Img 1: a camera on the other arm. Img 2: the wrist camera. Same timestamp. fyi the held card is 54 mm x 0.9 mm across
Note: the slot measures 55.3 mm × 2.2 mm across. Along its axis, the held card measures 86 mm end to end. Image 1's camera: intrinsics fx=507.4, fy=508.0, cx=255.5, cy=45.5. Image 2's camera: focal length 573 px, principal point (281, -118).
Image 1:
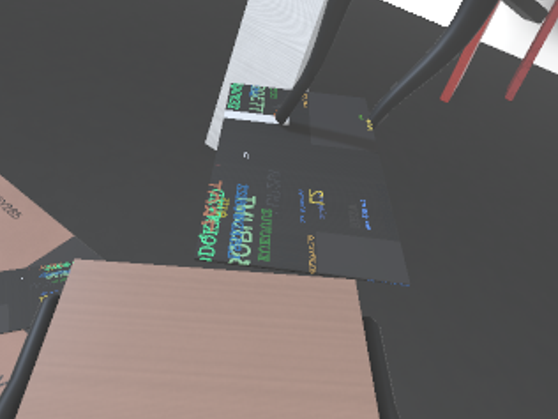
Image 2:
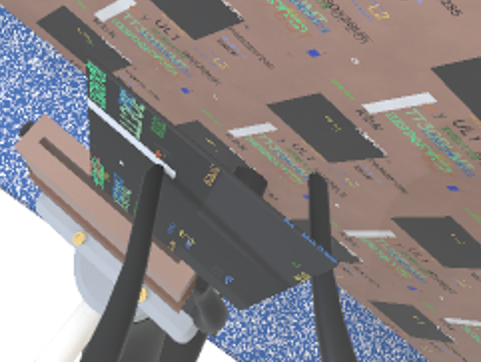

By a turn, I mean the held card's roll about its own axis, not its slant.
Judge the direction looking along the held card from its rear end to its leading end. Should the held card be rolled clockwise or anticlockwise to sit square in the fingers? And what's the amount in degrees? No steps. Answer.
anticlockwise, 32°
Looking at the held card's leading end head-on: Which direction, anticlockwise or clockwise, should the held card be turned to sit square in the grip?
clockwise
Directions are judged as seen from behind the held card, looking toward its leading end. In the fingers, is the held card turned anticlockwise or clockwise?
clockwise
